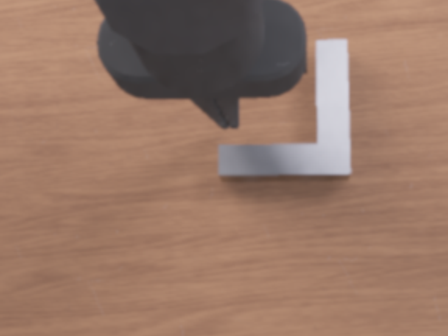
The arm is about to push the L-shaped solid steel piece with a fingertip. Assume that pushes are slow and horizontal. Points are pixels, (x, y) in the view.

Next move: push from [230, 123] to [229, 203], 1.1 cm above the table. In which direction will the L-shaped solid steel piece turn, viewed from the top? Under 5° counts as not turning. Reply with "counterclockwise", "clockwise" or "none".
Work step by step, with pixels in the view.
In the view, it goes mostly down.
The center of mass is at [306, 131].
The push's line passes left of the center of mass.
Pushing down, left of the center of mass, turns it counterclockwise.
Answer: counterclockwise
